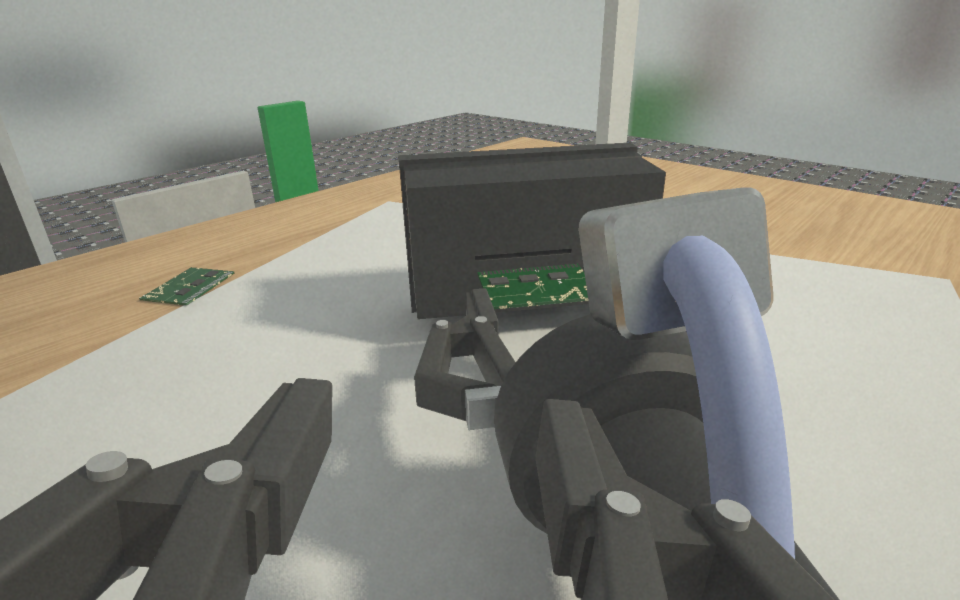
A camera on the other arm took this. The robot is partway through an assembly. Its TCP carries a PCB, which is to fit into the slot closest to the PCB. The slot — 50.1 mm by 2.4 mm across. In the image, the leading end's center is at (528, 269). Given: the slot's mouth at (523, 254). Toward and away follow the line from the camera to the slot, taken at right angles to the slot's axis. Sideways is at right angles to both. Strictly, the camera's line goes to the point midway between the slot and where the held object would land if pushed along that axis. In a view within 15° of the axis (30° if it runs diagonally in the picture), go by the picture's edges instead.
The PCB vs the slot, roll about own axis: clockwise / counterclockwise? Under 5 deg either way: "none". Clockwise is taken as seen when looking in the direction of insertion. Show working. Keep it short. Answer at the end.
Across its leading end, its midline runs from (478, 273) to (576, 265)
Matched to the slot, that would run from (478, 273) to (576, 265)
So it's rolled about 0°
So: none
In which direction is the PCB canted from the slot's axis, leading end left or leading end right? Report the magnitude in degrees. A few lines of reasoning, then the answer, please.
Leading end at (528, 269)
30 mm back along its center line: (543, 297)
If it were straight, that would be at (543, 297)
The difference has a component of 0.5 px right
At about 2.3 px/mm, that's 0.5 / 2.3 = 0.2 mm
Its tail end leans asin(0.2 / 30) = 0° that way
So: 0 deg
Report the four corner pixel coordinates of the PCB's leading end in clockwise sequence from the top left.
(478, 271), (576, 263), (576, 266), (478, 274)
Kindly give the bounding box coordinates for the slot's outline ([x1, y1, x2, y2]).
[474, 248, 571, 260]
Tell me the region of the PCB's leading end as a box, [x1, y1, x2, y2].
[478, 263, 576, 274]
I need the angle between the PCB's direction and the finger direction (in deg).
0
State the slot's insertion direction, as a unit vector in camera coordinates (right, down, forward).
[-0.14, -0.45, 0.88]
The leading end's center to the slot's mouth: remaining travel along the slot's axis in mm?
17.6 mm
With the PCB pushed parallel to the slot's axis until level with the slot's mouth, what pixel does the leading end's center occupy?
(520, 255)
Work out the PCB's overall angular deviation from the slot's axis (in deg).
1
